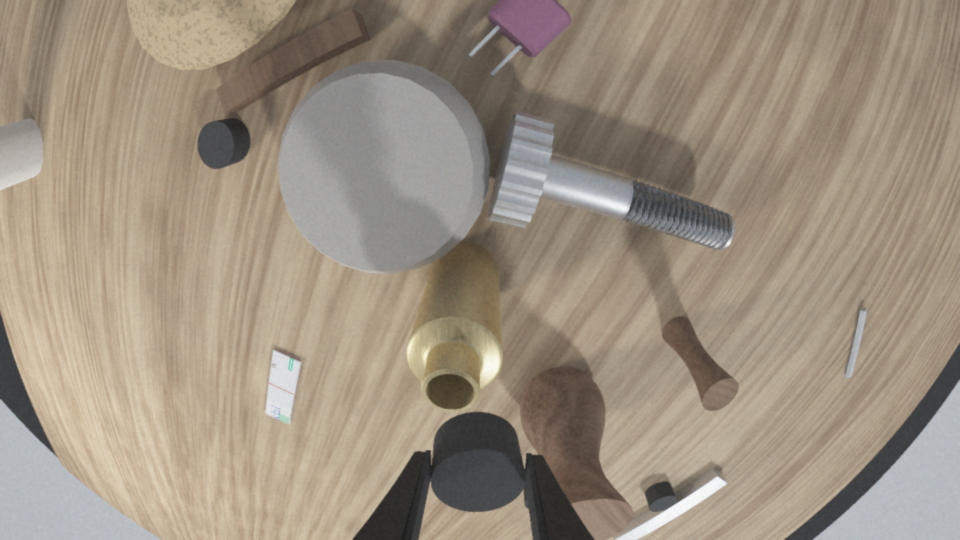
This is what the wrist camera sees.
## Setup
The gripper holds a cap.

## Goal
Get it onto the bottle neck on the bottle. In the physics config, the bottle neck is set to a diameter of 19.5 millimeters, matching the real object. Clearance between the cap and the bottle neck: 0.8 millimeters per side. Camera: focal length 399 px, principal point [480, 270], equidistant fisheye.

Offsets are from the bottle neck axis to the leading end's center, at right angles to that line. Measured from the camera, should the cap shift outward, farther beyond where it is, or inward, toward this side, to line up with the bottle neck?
Inward
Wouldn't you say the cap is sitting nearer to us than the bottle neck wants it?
No
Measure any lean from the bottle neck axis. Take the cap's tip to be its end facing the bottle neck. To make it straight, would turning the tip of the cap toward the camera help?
Yes
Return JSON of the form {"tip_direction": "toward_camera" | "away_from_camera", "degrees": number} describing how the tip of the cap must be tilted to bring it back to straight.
{"tip_direction": "toward_camera", "degrees": 8}
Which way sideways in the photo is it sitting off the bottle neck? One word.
right
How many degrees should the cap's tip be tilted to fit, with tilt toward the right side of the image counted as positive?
3°
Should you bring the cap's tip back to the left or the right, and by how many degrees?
The right, 3°
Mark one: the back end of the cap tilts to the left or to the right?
right
